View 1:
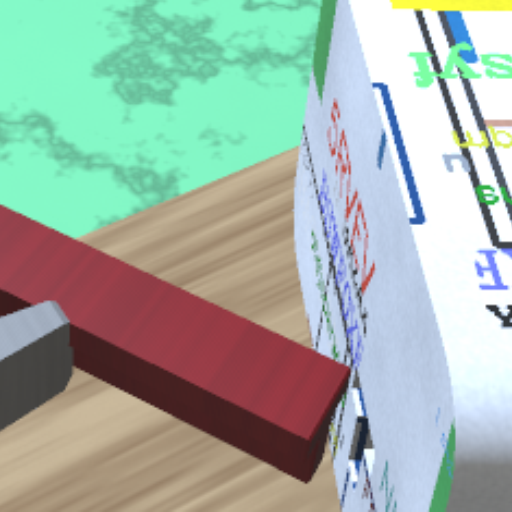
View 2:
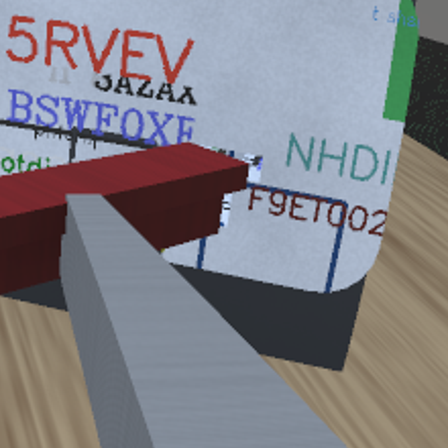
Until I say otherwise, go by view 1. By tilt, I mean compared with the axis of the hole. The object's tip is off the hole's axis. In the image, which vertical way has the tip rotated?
Down
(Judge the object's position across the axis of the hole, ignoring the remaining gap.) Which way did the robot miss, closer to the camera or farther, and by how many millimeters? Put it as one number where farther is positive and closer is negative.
-1 mm
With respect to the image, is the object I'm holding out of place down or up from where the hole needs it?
up
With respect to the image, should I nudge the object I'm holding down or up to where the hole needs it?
down
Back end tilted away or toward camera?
away
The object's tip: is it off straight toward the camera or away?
Toward, by 19°.
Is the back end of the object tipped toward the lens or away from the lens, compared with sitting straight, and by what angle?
Away from the lens, 19°
